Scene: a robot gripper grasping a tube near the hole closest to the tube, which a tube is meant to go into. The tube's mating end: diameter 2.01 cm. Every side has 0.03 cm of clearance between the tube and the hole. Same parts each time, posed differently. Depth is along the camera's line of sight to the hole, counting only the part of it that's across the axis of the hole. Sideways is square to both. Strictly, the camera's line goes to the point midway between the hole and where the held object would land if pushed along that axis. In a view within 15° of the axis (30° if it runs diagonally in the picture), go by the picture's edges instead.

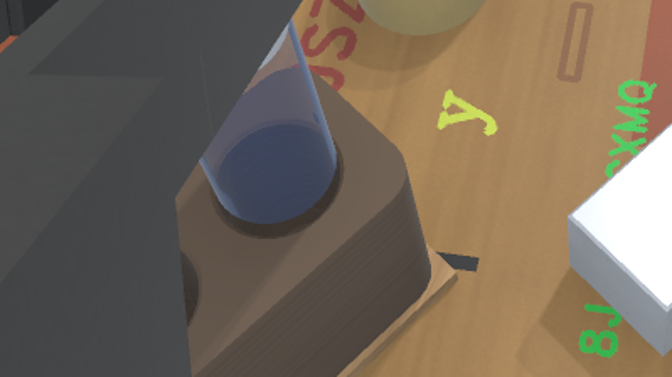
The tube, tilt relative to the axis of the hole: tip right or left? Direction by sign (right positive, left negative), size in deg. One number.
0.0
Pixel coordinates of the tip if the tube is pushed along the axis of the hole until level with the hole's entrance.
[278, 175]
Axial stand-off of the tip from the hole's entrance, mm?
2.2 mm

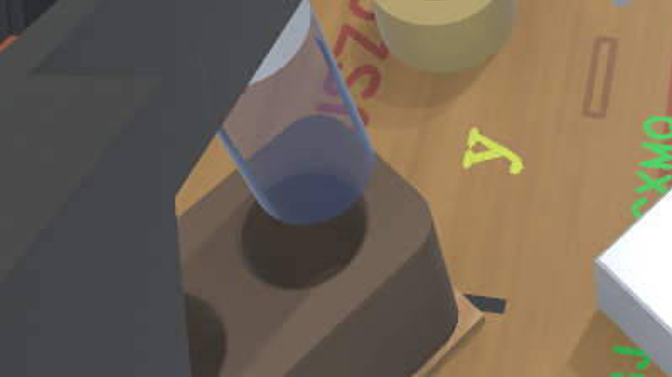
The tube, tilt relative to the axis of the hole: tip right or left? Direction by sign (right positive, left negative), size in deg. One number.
2.7
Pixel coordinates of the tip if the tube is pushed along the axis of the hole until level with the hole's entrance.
[323, 190]
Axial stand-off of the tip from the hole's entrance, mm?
7.0 mm
